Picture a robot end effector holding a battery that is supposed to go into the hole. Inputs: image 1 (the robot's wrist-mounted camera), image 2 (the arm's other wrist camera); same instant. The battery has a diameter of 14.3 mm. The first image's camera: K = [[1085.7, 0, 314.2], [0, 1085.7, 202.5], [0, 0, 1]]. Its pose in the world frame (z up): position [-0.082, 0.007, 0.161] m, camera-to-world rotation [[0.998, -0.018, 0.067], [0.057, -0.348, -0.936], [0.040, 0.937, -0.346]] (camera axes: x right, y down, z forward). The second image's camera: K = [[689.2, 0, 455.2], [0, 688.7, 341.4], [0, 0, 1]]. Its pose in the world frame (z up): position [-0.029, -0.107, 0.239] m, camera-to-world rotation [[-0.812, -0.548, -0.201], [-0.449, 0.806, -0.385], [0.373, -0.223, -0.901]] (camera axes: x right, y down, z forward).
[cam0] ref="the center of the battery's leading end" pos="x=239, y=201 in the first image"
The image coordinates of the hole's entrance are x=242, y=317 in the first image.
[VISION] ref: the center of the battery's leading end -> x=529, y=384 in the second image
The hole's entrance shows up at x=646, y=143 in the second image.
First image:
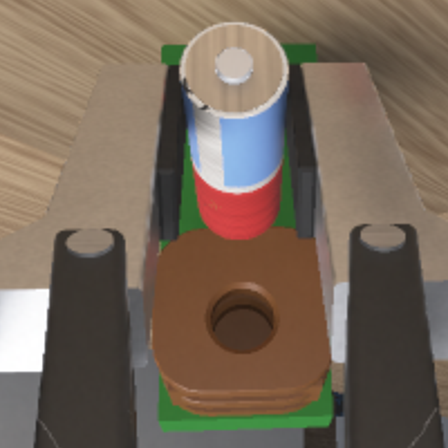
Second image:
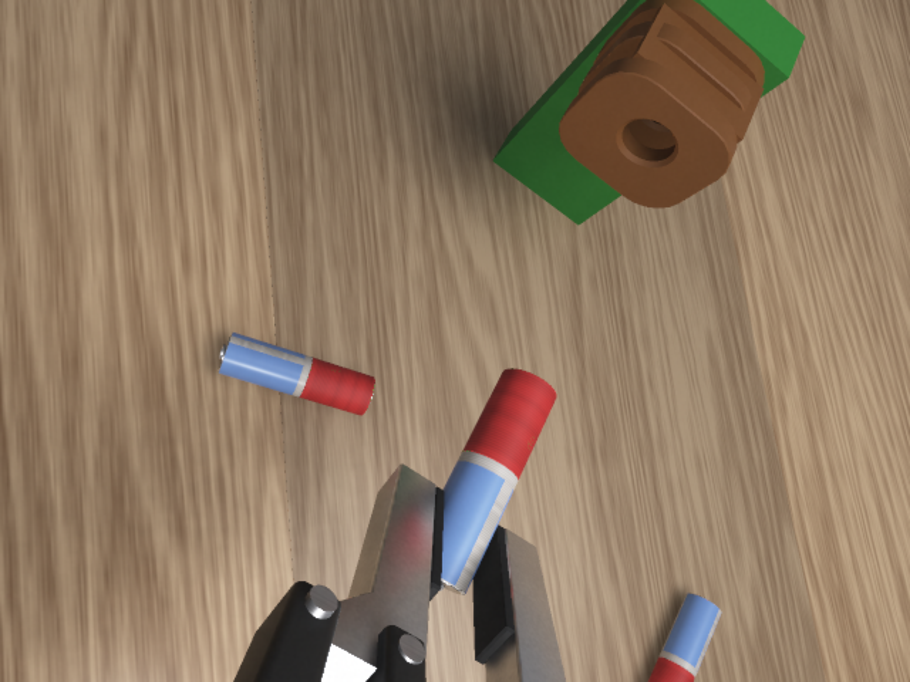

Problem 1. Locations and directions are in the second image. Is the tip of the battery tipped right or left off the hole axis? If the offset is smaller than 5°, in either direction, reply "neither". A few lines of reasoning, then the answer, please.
Tip at x=529, y=384
30 mm back along its center line: x=475, y=495
If it were straight, that would be at x=475, y=495
The difference has a component of 0.7 px right
At about 4.52 px/mm, that's 0.7 / 4.52 = 0.2 mm
Its back end leans asin(0.2 / 30) = 0° that way
=> neither

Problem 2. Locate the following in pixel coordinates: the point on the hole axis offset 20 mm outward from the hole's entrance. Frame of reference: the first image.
x=242, y=295

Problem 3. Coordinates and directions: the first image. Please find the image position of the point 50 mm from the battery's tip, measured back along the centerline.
x=234, y=67

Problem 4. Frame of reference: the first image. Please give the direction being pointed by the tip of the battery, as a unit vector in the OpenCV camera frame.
[-0.05, 0.35, 0.94]

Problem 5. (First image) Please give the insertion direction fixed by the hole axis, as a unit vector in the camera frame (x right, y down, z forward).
[-0.06, 0.35, 0.94]

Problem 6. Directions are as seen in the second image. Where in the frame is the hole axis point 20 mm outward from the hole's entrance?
x=621, y=194

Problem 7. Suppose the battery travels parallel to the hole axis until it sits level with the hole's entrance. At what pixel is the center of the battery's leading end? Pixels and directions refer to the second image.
x=648, y=143

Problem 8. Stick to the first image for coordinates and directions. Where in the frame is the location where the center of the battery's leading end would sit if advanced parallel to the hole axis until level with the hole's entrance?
x=242, y=319
